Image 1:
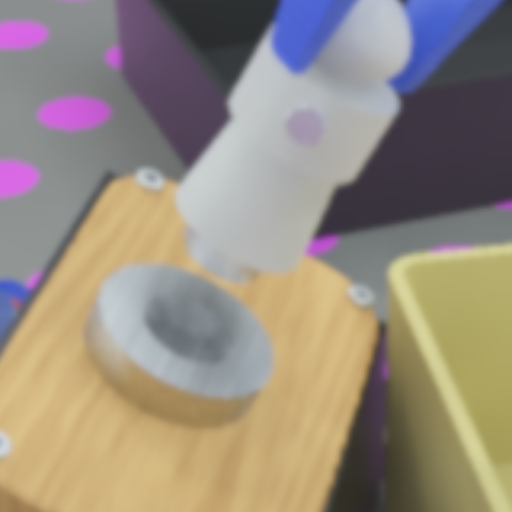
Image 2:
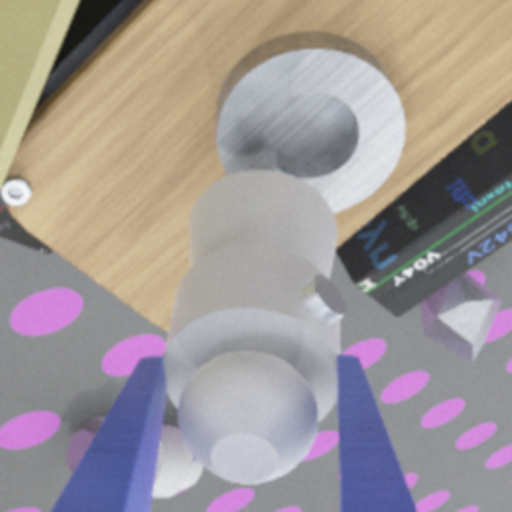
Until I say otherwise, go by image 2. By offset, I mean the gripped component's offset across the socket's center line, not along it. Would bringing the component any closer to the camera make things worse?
No
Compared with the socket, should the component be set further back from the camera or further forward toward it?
Further forward
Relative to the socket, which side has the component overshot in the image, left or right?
Left
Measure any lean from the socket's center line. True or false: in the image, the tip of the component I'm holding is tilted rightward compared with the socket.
True
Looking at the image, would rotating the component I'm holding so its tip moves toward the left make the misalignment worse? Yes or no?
No
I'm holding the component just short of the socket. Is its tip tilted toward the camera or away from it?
Toward the camera.
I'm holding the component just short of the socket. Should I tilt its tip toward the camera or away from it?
Away from the camera.
